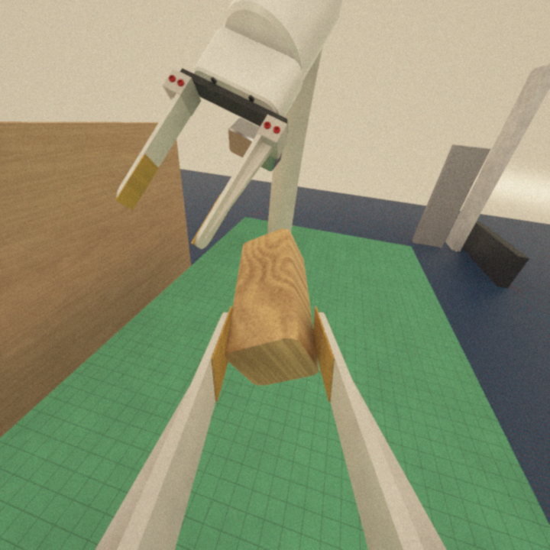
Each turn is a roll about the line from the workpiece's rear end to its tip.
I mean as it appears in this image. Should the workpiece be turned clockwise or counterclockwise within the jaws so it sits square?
clockwise
